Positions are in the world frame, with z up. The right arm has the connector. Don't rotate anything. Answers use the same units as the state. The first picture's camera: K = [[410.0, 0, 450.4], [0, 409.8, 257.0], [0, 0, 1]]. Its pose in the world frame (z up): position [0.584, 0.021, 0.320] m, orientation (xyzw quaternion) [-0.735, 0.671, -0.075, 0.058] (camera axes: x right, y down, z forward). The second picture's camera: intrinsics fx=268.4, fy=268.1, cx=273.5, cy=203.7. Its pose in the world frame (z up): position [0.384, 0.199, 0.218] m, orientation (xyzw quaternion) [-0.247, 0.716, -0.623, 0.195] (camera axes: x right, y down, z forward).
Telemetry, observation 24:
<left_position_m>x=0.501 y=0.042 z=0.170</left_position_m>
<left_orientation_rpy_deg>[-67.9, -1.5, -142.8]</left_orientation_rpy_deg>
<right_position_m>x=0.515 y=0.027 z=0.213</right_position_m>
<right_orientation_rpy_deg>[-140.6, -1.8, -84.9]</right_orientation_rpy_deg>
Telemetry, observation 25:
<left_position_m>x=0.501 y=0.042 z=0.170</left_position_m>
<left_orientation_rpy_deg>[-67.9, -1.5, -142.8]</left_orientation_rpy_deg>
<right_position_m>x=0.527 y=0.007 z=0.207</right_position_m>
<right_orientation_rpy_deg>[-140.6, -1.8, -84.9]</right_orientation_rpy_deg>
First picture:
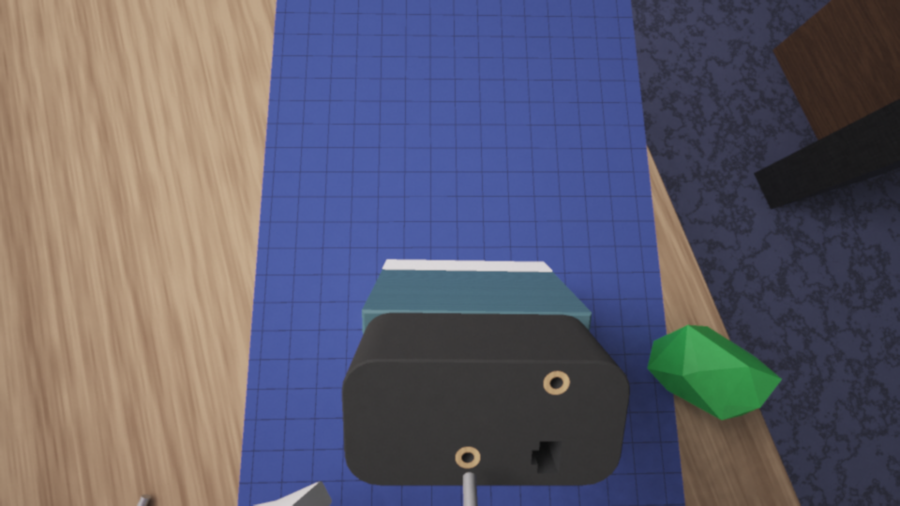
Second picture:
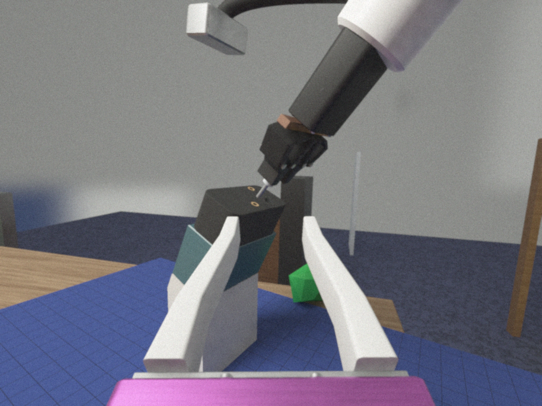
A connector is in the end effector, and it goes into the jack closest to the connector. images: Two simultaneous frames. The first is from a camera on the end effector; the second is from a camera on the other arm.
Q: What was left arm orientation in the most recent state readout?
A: [-67.9, -1.5, -142.8]
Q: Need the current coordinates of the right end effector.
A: x=0.527 y=0.007 z=0.207
